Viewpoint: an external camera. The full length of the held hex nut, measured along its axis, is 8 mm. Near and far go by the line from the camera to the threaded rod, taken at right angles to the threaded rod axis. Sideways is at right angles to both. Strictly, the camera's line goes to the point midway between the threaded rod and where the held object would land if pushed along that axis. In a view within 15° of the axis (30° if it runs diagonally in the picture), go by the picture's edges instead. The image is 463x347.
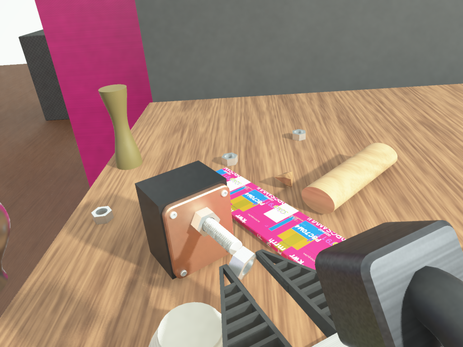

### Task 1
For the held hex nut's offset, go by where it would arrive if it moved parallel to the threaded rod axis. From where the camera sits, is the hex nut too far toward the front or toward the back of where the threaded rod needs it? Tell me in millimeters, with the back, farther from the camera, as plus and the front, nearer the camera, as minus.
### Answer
-3 mm
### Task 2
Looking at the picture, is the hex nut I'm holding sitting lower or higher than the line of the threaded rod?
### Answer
lower
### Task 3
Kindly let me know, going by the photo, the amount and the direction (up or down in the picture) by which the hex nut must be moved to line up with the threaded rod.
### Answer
Up, 5 mm
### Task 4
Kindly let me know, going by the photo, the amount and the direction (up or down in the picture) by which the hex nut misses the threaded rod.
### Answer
Down, 5 mm
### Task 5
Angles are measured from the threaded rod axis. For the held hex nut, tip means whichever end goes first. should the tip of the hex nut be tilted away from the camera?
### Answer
yes
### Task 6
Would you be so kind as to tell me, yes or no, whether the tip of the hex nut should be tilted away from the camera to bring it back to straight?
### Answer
Yes
